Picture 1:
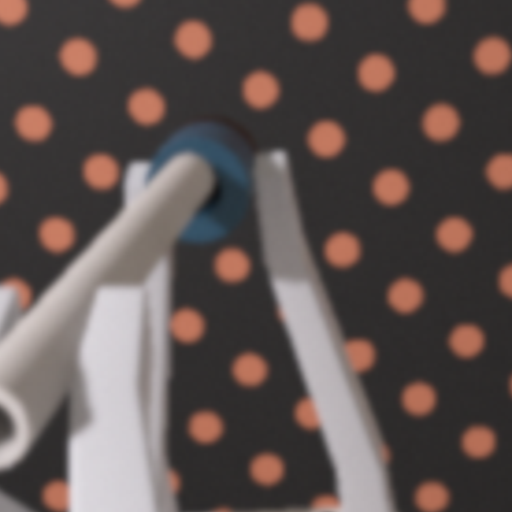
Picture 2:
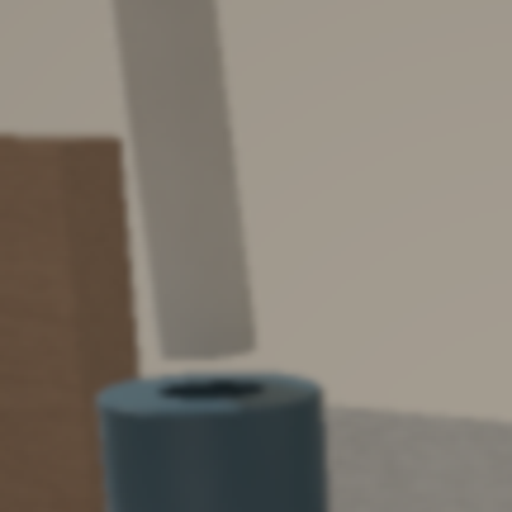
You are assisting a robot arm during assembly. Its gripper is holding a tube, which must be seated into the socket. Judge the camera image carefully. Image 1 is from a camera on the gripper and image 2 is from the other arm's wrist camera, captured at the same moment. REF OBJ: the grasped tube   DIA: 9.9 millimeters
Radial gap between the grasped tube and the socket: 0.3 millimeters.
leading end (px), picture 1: (188, 178)
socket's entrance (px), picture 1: (196, 191)
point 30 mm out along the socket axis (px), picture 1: (178, 222)
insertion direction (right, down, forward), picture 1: [0.02, -0.29, 0.96]
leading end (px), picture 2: (207, 351)
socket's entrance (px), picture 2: (211, 389)
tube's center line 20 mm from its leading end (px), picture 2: (181, 146)
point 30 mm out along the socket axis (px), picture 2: (189, 73)
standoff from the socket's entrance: 3.2 mm
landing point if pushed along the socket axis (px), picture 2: (209, 383)
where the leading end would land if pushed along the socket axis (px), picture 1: (190, 175)
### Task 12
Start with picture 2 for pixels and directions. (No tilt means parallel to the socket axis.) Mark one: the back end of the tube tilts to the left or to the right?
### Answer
left
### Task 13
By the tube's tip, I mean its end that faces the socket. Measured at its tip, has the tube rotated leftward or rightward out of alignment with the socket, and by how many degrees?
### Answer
Rightward, 3.2°
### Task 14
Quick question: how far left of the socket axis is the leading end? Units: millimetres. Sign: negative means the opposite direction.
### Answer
0.2
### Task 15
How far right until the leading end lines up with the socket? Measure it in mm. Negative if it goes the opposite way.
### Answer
0.2
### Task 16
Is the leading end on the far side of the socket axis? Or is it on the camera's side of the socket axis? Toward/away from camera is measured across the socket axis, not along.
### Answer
far side
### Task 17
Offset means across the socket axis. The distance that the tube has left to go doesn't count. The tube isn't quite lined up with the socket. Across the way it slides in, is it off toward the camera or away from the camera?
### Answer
away
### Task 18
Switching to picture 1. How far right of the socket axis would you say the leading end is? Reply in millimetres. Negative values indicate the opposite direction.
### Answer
-1.2
